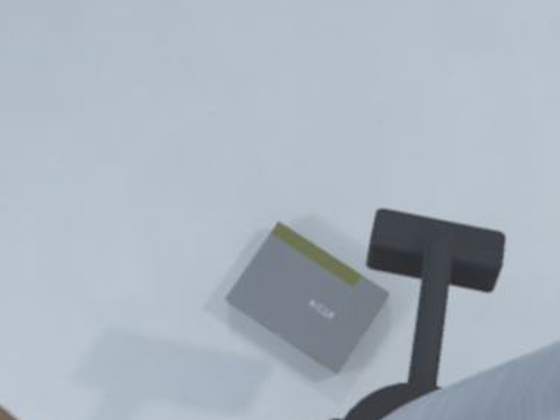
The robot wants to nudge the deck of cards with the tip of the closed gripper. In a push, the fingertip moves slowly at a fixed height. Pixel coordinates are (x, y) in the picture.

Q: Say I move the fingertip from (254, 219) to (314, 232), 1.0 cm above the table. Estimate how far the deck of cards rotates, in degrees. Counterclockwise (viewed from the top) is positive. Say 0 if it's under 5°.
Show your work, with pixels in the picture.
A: In the picture, it goes mostly right.
The center of mass is at (307, 297).
The push's line passes above the center of mass.
Pushing right, above the center of mass, turns it clockwise.
Answer: -26
